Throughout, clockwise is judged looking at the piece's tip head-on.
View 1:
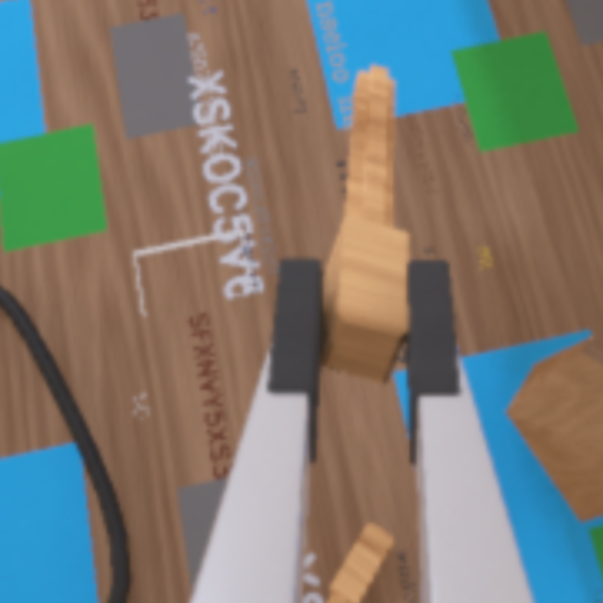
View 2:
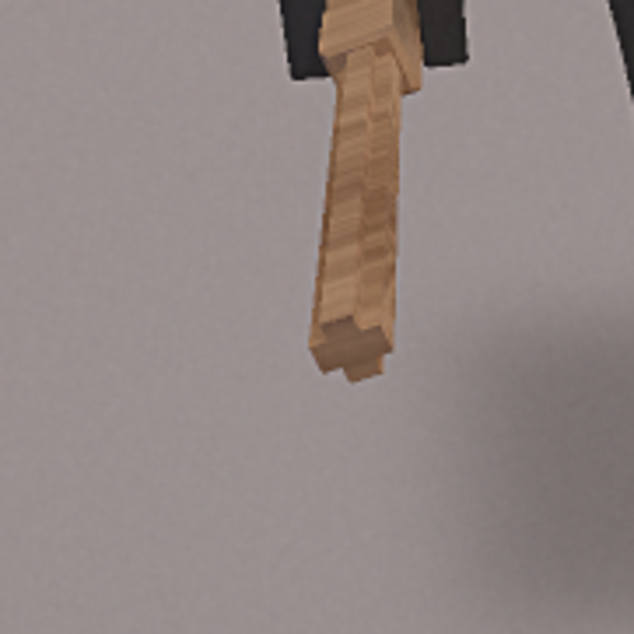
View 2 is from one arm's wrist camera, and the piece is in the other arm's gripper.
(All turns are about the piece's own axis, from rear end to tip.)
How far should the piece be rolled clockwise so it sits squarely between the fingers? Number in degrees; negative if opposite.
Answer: 17

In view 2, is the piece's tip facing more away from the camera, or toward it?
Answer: Toward

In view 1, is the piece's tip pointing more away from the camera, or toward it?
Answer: Away
